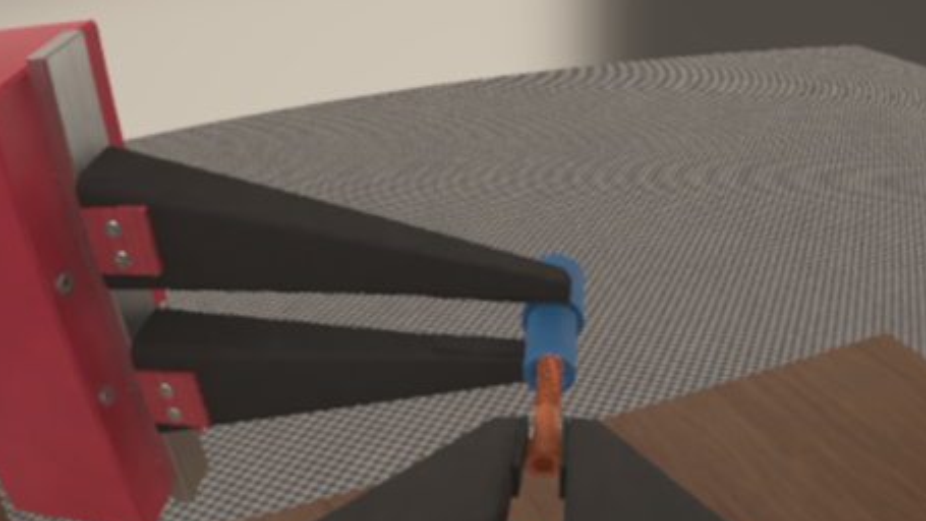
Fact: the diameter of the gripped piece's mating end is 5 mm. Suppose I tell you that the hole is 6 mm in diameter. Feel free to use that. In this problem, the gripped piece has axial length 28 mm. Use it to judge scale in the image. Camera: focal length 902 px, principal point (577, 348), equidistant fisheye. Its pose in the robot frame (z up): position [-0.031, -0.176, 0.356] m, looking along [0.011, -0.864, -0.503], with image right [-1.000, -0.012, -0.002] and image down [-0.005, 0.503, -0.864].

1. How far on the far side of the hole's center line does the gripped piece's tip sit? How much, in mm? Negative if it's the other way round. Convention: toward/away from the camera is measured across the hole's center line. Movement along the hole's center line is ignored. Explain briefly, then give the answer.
Tip at (550, 363), hole at (549, 376)
Gap along the axis ≈ 2.3 mm
Pushed straight in, it lands at (550, 356)
Its miss has a component of 19.9 px closer to the camera
Scale that way ≈ 3.74 px/mm
Offset = 19.9 / 3.74 = 5.3 mm
=> -5.3
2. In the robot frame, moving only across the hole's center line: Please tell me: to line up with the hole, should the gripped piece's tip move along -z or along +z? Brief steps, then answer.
Move right ≈ 0.0 mm, along [-1.00, -0.01, -0.06]
Move farther from the camera ≈ 5.3 mm, along [0.06, -0.16, -0.99]
z: 0.0 × -0.06 + 5.3 × -0.99 = -5.2 mm
=> -z
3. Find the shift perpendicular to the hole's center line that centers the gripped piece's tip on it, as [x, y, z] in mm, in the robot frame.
[0.4, -0.8, -5.3]
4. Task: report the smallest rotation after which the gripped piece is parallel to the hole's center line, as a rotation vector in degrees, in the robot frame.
[0, 0, 0]
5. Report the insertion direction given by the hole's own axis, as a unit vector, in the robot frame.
[0.00, -0.99, 0.16]
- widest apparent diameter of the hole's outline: 29 px
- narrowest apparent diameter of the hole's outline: 22 px
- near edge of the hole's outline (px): (550, 365)
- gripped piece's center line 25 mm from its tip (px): (544, 454)
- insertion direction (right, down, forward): [0.01, -0.63, 0.77]
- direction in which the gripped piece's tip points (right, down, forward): [0.02, -0.63, 0.77]
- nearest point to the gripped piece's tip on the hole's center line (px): (549, 383)
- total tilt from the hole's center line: 0°
